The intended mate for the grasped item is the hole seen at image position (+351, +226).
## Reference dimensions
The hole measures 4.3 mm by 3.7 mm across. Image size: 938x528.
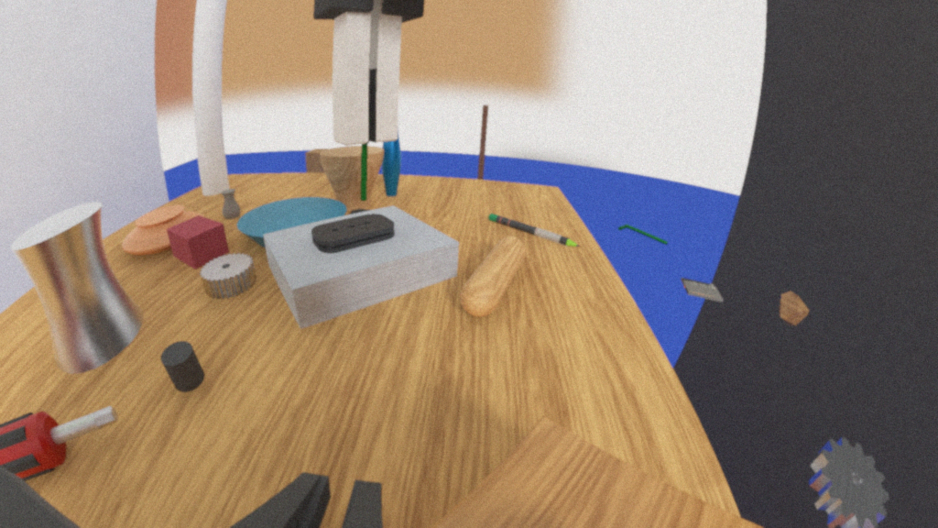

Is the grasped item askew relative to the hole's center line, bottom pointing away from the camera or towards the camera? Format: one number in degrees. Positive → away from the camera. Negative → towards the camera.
2

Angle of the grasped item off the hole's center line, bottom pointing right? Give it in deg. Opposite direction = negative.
-2

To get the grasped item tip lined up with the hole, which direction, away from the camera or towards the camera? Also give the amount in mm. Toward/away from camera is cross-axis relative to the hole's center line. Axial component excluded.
6 mm away

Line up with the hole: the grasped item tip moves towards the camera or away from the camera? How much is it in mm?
6 mm away

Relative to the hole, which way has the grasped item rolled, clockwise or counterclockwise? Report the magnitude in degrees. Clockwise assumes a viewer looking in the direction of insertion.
Unclear from this view: probably between 26° clockwise and 48° counterclockwise. A closer look or another angle would help.

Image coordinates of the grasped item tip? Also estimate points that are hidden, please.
(363, 200)

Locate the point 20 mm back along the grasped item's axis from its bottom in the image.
(364, 167)

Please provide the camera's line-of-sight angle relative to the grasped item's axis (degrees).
71

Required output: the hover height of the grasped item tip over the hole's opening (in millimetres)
18

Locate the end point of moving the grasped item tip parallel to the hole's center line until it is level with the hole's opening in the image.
(365, 228)

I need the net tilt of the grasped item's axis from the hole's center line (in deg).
3
